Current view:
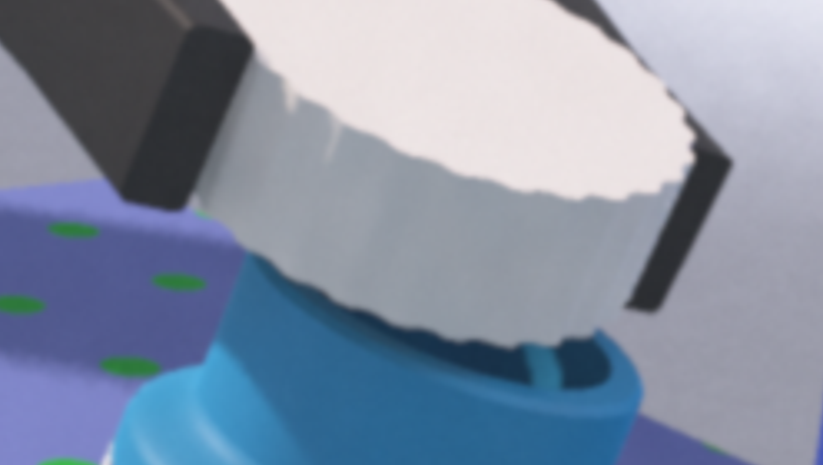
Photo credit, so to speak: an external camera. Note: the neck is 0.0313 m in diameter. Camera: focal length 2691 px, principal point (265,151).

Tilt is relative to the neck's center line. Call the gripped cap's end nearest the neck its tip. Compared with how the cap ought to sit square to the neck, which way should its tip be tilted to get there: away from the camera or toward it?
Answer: Toward it

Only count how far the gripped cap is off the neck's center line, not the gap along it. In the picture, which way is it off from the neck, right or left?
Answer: left

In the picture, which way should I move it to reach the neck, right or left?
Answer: right
